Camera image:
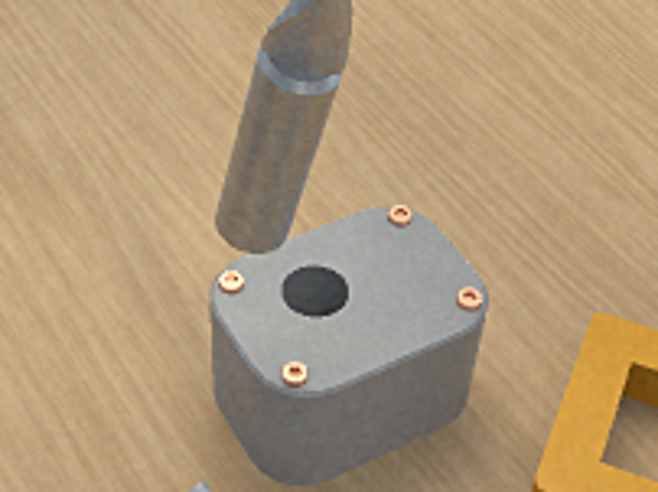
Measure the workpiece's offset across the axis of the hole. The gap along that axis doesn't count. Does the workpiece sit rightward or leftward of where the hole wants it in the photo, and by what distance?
Leftward, 11.0 mm
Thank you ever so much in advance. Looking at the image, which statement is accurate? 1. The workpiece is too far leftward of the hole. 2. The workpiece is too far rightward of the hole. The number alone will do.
1
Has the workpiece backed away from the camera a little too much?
No
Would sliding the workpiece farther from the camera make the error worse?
No
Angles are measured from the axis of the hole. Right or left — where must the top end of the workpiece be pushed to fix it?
It must be pushed to the left.
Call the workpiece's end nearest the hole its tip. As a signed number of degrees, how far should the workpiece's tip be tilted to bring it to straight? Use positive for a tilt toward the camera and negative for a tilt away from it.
+4°
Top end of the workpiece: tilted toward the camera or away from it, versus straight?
Toward
